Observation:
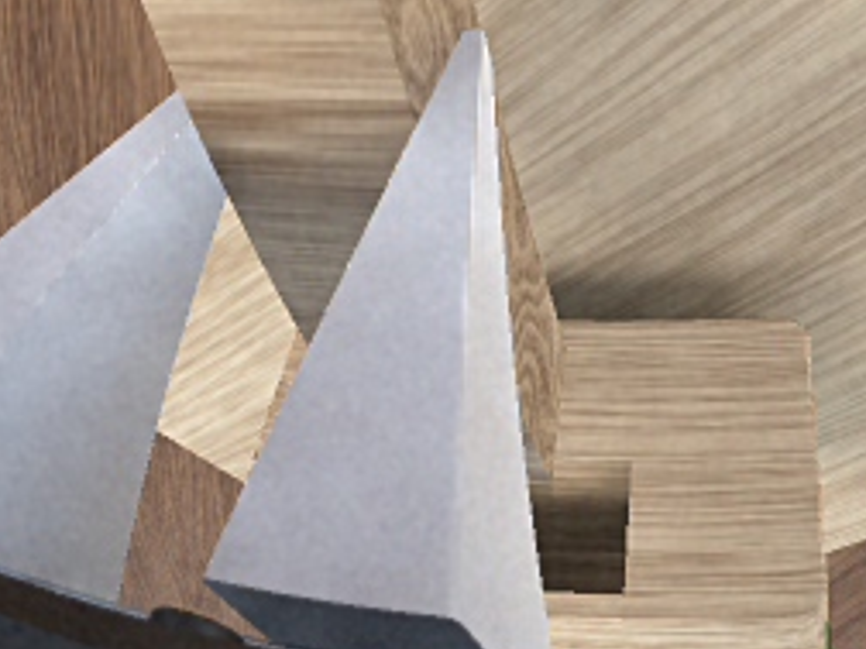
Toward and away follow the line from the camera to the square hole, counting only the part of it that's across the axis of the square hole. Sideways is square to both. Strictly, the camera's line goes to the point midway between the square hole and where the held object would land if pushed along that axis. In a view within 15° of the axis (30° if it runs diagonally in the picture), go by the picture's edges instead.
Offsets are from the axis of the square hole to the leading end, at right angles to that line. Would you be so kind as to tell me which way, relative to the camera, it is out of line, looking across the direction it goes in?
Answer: Away from the camera
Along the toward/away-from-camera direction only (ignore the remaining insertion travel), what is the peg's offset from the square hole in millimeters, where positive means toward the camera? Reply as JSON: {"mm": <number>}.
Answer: {"mm": -2.2}
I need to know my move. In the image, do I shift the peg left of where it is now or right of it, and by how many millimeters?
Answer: Right of it, 2.7 mm
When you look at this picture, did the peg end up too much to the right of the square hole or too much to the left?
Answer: left
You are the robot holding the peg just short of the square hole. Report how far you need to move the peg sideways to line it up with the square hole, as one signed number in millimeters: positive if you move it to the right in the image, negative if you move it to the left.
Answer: +2.7 mm
